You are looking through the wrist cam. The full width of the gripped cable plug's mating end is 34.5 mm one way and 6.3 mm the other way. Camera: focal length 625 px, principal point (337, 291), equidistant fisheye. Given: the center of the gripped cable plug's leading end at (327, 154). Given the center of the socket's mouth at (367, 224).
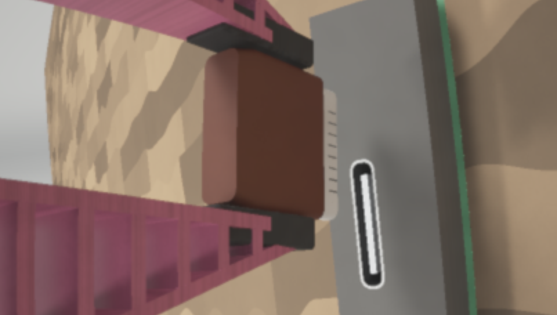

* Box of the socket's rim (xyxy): [352, 161, 382, 286]
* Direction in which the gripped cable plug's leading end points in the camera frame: [0.57, -0.01, 0.82]
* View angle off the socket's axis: 34°
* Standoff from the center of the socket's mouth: 14.2 mm
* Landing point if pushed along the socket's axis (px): (358, 155)
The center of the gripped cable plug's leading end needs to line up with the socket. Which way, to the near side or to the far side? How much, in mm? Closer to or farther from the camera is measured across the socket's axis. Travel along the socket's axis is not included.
Near side, 2.0 mm
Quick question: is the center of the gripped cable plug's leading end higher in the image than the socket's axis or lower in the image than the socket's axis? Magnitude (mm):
Higher, 19.3 mm
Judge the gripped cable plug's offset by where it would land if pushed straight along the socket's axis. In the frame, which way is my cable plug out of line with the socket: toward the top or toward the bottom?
top
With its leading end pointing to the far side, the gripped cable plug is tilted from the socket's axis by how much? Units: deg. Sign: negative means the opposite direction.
1
